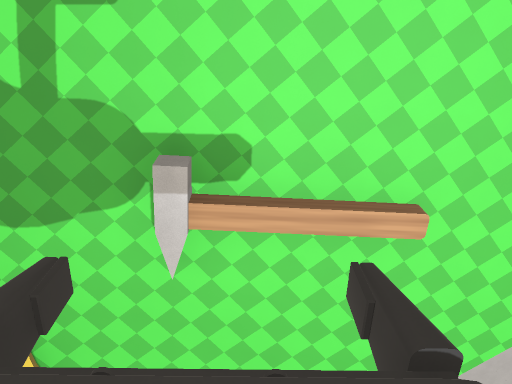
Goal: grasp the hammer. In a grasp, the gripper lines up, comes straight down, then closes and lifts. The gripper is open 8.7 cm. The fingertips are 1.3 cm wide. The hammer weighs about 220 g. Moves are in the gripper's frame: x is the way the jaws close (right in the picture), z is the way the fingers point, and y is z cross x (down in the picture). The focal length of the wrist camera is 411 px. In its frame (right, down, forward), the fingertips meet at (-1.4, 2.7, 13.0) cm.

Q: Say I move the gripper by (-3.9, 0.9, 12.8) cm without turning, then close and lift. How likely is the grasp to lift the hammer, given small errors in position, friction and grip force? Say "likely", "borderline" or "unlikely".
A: likely

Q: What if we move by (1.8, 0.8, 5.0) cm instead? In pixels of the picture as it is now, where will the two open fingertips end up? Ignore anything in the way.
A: (161, 225) and (360, 229)
